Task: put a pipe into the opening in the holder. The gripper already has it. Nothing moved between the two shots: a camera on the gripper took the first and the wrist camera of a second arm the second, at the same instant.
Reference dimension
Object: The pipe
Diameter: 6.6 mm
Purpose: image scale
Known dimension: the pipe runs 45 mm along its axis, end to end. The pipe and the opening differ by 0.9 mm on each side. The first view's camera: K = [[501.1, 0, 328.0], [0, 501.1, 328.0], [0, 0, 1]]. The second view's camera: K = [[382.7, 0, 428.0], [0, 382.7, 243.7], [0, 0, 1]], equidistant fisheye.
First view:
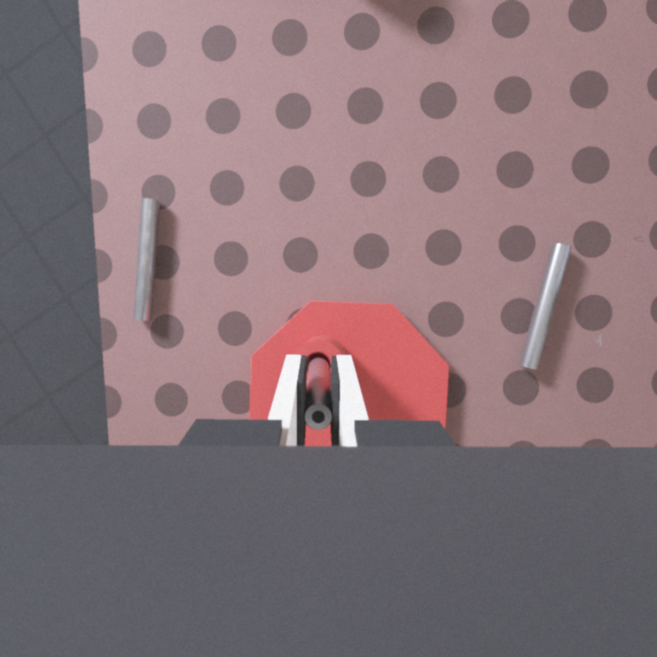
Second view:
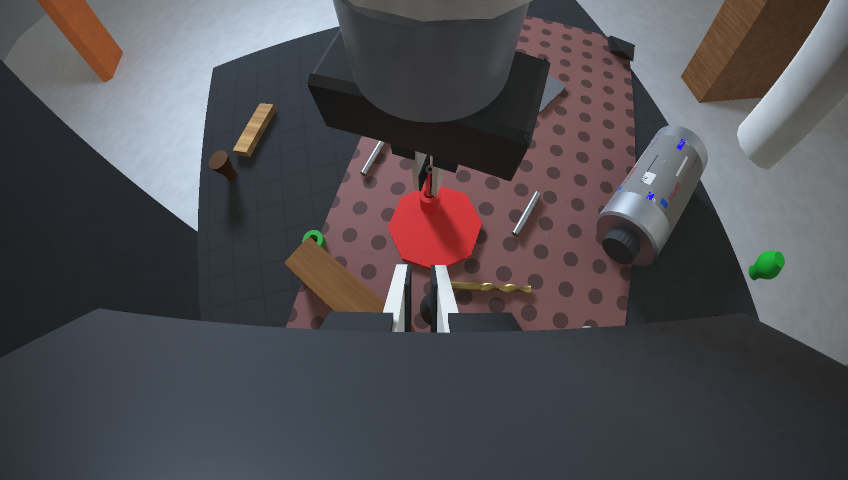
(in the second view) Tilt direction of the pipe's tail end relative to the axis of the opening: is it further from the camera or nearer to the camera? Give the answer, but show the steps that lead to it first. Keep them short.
Tip at (429, 192)
30 mm back along its center line: (429, 178)
If it were straight, that would be at (428, 172)
The difference has a component of 5.1 px nearer to the camera
At about 1.19 px/mm, that's 5.1 / 1.19 = 4.3 mm
Its tail end leans asin(4.3 / 30) = 8° that way, so its tip points further from the camera
Answer: Nearer

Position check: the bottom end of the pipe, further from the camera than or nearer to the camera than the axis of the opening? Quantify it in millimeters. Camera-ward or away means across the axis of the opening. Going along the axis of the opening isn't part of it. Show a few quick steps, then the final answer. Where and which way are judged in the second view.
Tip at (429, 192), opening at (429, 193)
Gap along the axis ≈ 2.4 mm
Pushed straight in, it lands at (429, 194)
Its miss has a component of 0.7 px nearer to the camera
Scale that way ≈ 1.1 px/mm
Offset = 0.7 / 1.1 = 0.6 mm
Answer: 0.6 mm nearer

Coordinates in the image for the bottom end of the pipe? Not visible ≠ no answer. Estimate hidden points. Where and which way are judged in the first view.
(318, 368)

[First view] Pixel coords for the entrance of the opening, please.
(317, 365)

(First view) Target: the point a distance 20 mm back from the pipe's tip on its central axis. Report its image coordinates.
(318, 385)

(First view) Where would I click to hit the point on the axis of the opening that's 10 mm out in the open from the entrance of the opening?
(314, 369)

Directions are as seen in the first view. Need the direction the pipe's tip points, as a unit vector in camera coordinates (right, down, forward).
[-0.02, -0.17, 0.98]

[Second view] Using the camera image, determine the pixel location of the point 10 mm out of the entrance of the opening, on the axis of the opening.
(429, 187)

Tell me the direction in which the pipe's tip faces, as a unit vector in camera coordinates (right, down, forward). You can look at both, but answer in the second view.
[0.00, 0.23, 0.97]

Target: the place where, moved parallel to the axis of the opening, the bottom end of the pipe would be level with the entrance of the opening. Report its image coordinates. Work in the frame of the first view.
(319, 367)
